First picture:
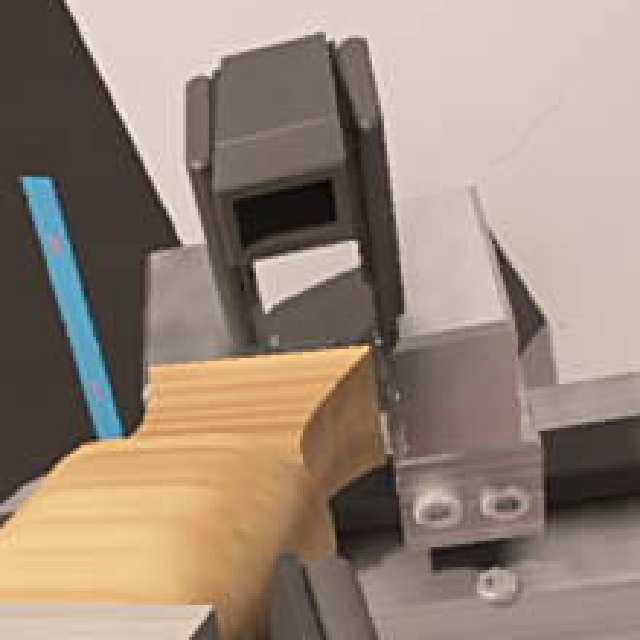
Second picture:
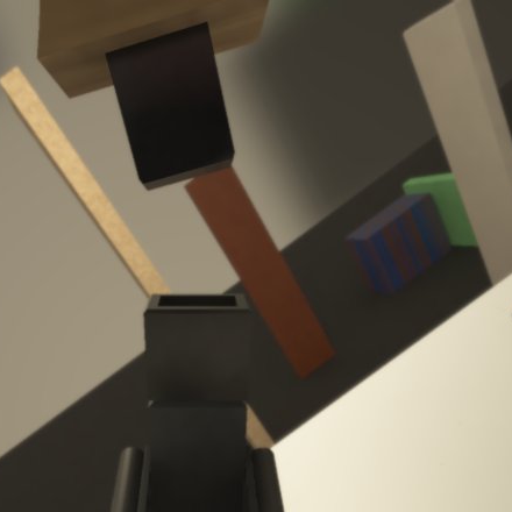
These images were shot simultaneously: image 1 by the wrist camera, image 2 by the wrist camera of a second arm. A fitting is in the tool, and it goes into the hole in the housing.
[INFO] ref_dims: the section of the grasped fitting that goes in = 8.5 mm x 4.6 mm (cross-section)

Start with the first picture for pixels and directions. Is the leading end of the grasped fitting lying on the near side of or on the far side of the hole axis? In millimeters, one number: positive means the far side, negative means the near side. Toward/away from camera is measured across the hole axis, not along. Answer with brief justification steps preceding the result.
The first picture: tip at (295, 366), hole at (285, 215)
The second picture: tip at (188, 175), hole at (197, 300)
Let g be the gap along the axis, d the offset away from the first picture's camera, and s the offset to the right in the first picture
s ≈ 0.1 mm
In the first picture it looks 12.9 mm out along the axis: 0.39 g + 0.92 d = 12.9
In the second picture it looks 10.9 mm out along the axis: 0.97 g - 0.23 d - 0.03 s = 10.9
Solving: g = 13.2 mm, d = 8.4 mm
Final answer: +8.4
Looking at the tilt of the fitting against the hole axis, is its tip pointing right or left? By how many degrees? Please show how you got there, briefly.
Tip at (295, 366)
30 mm back along its center line: (186, 532)
If it were straight, that would be at (308, 582)
The difference has a component of 118.0 px left
At about 14.81 px/mm, that's 118.0 / 14.81 = 8.0 mm
Its rear end leans asin(8.0 / 30) = 15° that way, so its tip points right
Final answer: 15 degrees right
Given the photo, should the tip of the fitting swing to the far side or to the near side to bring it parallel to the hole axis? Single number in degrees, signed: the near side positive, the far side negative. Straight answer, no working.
+8
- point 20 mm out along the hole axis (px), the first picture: (291, 315)
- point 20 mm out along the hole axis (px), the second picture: (197, 97)
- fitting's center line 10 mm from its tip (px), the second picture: (157, 48)
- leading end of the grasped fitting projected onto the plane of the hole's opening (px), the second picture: (189, 320)
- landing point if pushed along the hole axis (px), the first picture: (291, 298)
